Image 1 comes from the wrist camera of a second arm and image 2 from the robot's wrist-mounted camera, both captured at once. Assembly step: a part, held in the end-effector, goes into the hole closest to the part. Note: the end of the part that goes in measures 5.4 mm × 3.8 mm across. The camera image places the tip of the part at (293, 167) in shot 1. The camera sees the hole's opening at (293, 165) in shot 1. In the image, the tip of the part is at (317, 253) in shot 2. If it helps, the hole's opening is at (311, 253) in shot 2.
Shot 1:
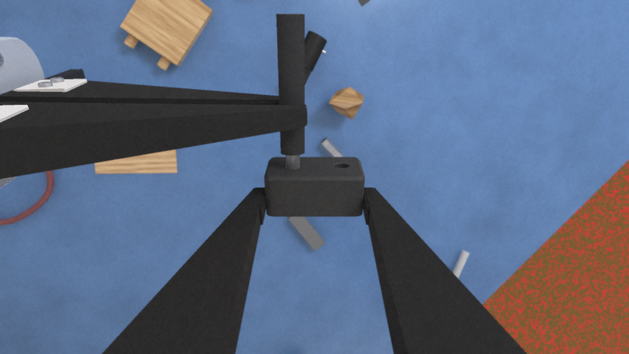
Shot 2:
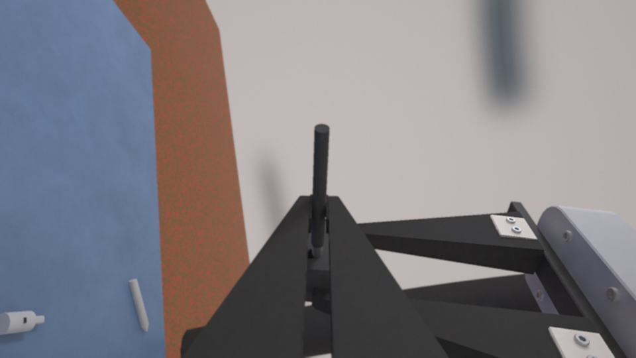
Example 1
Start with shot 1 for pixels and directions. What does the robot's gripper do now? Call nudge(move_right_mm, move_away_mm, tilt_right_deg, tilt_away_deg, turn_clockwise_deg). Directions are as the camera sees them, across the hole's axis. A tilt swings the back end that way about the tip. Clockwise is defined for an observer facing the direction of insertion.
nudge(0.0, 2.3, -1, 1, 7)

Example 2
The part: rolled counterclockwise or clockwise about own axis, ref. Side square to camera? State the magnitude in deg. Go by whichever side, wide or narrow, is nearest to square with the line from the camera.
Hard to tell from this view: somewhere between 19° clockwise and 14° counterclockwise. A closer look or another angle would help.
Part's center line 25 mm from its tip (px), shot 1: (291, 101)
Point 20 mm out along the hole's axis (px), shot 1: (291, 114)
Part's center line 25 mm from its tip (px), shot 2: (319, 199)
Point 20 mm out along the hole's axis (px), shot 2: (311, 211)
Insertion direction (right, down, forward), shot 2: [-0.01, 0.88, 0.47]
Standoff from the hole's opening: 0.2 mm
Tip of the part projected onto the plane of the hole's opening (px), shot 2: (317, 253)
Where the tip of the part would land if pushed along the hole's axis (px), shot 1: (293, 167)
